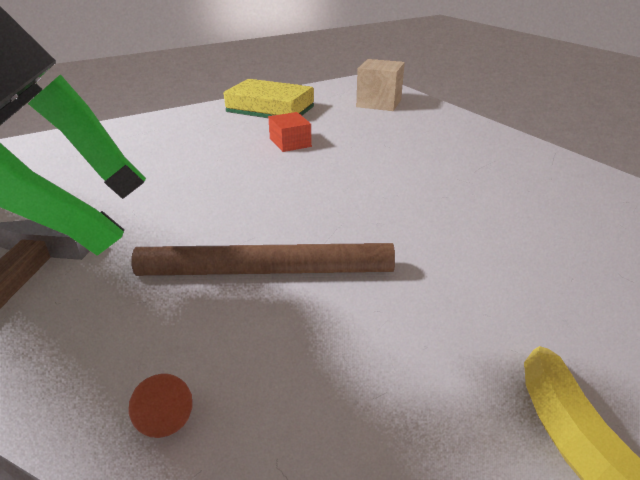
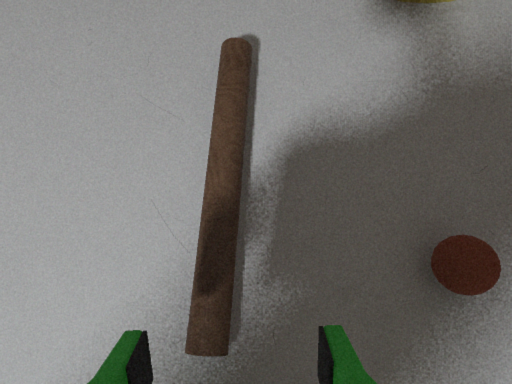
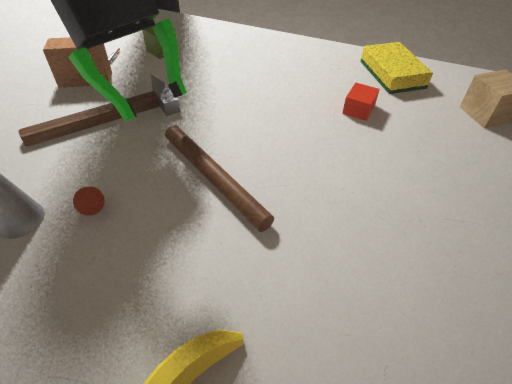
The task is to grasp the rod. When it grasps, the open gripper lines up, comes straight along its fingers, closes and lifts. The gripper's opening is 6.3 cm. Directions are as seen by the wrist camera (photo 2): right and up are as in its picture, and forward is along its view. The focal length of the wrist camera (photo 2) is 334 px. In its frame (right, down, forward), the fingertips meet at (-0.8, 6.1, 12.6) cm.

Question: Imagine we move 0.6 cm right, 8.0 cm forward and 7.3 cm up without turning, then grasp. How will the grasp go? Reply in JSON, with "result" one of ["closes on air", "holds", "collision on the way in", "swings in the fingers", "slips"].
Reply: {"result": "holds"}

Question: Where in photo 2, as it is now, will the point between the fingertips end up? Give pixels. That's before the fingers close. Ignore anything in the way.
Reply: (251, 171)

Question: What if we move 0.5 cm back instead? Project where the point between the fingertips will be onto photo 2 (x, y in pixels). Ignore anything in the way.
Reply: (233, 358)

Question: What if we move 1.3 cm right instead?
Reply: (268, 352)

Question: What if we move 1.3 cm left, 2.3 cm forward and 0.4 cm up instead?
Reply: (208, 319)

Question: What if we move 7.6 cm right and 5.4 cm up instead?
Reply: (436, 209)

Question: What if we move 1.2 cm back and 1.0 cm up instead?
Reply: (231, 338)

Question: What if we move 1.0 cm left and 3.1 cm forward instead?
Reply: (218, 321)
